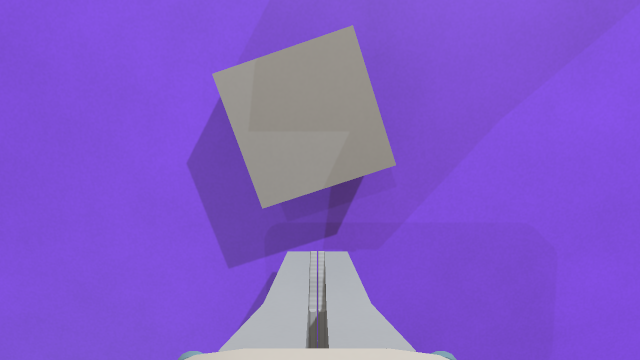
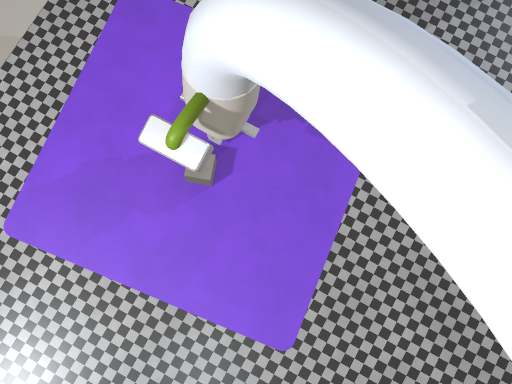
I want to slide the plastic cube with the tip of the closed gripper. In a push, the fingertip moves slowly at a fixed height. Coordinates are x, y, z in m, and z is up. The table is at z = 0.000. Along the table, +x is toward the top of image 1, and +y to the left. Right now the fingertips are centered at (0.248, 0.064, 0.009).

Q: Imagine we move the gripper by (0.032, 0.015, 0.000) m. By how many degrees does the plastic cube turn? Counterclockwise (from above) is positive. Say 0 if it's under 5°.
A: -36
